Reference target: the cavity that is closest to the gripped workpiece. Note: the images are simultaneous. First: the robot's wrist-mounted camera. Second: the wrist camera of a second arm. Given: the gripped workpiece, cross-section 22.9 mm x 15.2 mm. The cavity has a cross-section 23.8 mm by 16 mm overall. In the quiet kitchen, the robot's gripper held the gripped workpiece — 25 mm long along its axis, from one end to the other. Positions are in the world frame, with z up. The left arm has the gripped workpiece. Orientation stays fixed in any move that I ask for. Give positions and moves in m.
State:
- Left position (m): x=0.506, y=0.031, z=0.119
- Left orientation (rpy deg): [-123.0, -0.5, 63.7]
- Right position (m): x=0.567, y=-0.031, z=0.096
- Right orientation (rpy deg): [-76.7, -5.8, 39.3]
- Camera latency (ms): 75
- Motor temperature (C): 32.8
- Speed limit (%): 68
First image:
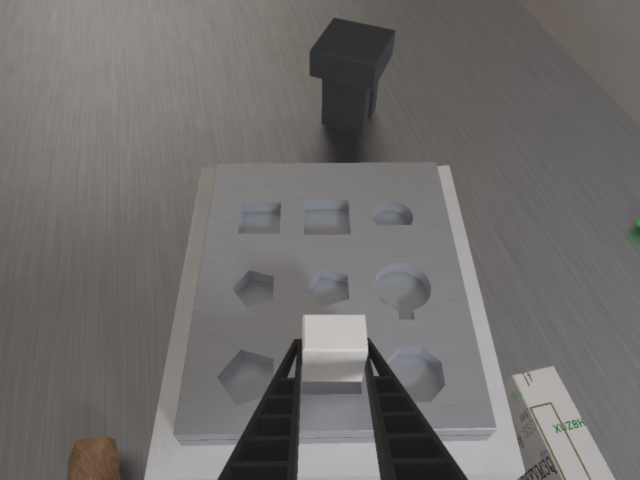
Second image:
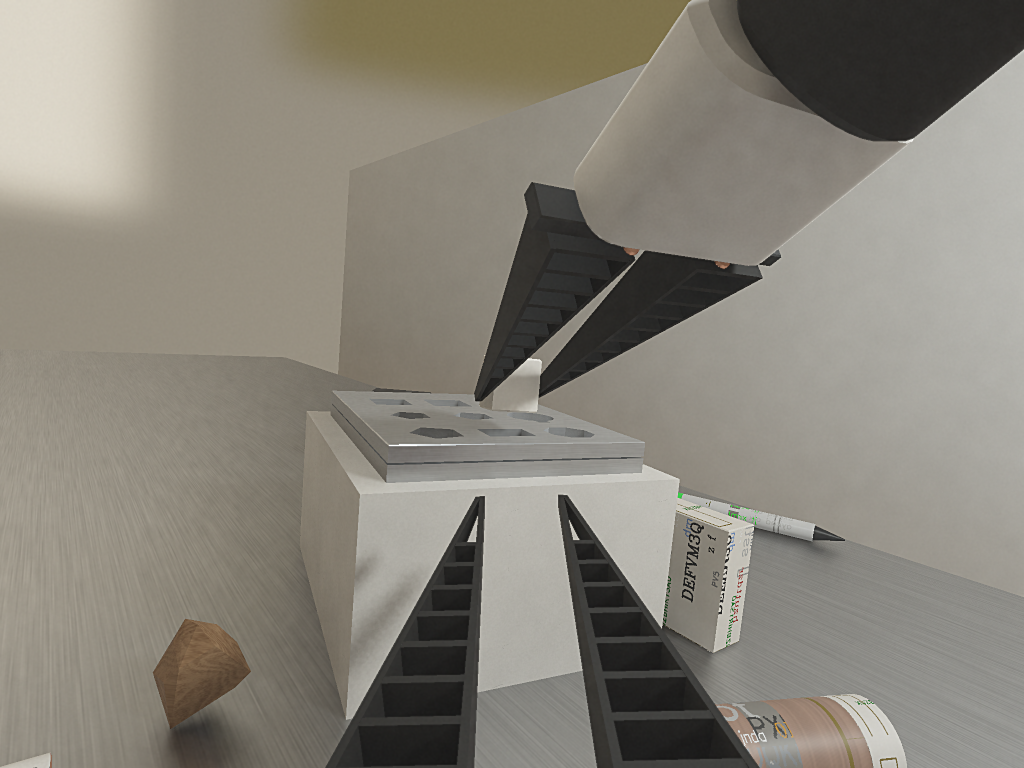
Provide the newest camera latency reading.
75 ms
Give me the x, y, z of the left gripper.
x=0.506, y=0.031, z=0.119
